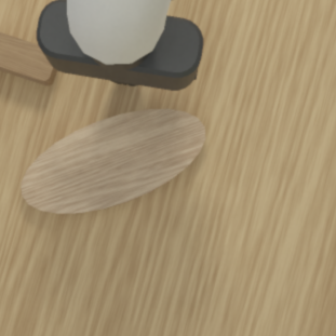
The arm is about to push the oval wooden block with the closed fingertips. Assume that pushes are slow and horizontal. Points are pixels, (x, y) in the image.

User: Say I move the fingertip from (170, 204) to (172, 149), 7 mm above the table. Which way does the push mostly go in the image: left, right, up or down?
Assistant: up

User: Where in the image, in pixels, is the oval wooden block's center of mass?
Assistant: (113, 161)

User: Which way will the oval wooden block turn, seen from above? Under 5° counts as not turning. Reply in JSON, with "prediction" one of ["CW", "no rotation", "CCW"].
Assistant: {"prediction": "CCW"}
